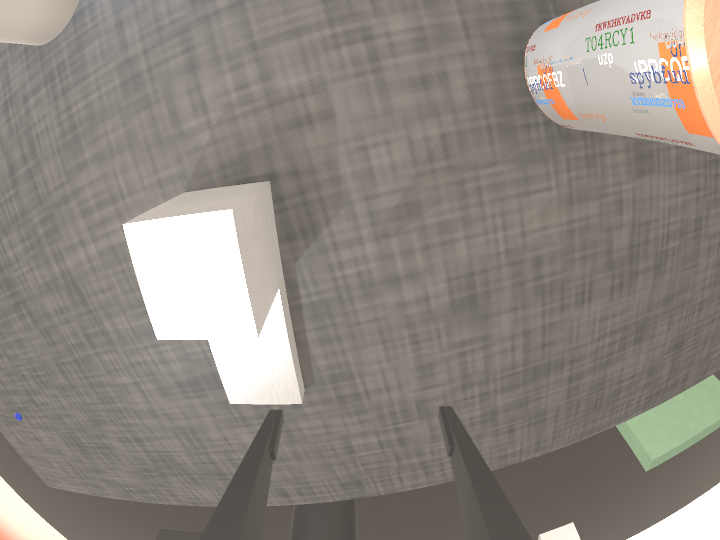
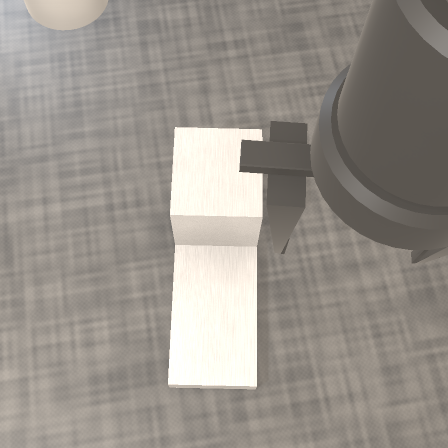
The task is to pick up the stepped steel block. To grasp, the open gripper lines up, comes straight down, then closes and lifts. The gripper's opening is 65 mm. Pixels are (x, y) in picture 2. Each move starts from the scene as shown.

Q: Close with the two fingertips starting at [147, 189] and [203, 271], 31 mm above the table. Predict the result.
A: It slips out as the fingers close.

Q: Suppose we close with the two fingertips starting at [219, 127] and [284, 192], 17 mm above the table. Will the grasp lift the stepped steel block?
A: No.

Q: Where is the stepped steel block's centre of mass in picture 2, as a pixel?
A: [216, 225]
